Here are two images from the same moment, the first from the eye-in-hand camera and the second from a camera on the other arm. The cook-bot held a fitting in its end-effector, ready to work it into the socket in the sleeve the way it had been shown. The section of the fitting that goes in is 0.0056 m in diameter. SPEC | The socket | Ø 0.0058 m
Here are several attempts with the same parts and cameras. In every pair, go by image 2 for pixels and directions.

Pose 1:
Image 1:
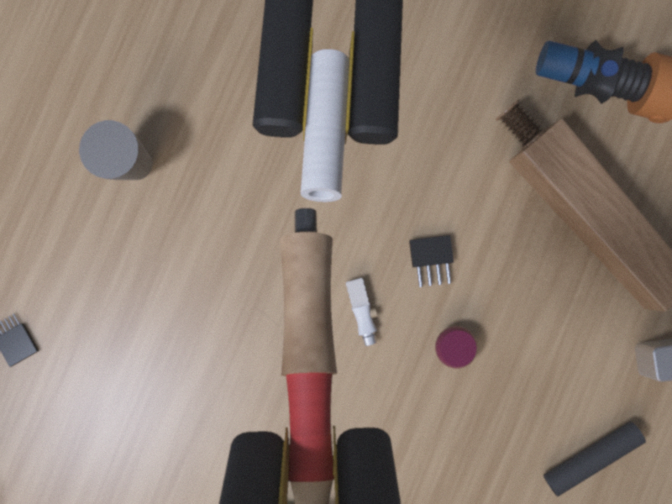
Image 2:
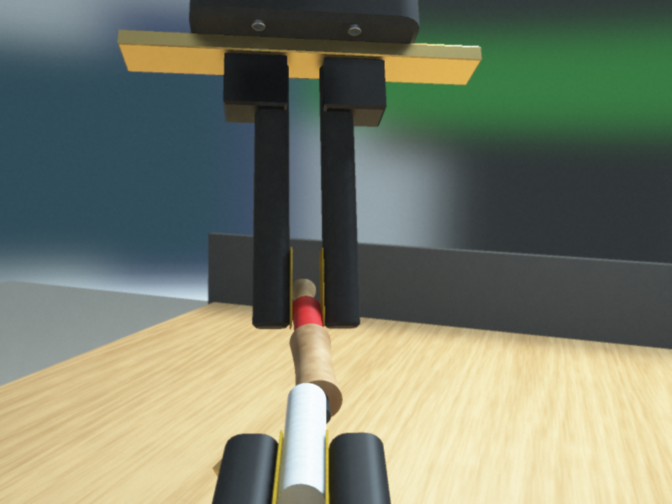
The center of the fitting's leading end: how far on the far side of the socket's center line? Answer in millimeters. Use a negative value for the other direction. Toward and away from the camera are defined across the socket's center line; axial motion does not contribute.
6.5

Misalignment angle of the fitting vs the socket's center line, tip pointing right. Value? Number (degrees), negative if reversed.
5

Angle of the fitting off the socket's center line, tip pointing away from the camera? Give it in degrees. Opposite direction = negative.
0

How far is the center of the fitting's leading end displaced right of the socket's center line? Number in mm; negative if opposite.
3.8

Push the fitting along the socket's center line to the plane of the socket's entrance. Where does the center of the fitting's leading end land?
(320, 422)

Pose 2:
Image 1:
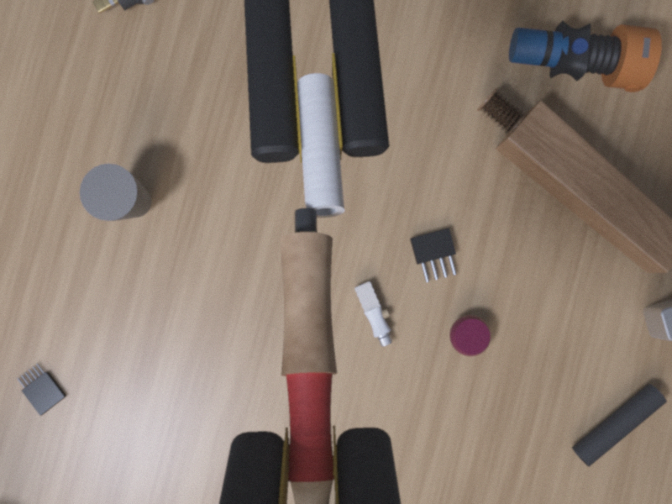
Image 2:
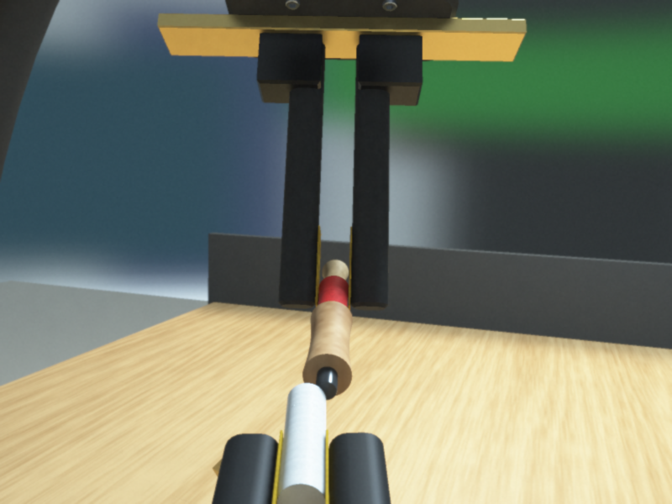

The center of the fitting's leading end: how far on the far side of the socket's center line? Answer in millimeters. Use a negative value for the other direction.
-2.5

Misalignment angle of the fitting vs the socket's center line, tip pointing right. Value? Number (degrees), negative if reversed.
-2

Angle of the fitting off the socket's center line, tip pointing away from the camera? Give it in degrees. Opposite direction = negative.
0

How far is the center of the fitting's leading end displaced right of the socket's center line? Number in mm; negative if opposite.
4.8

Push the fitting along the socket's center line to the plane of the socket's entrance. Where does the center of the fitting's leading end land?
(326, 391)
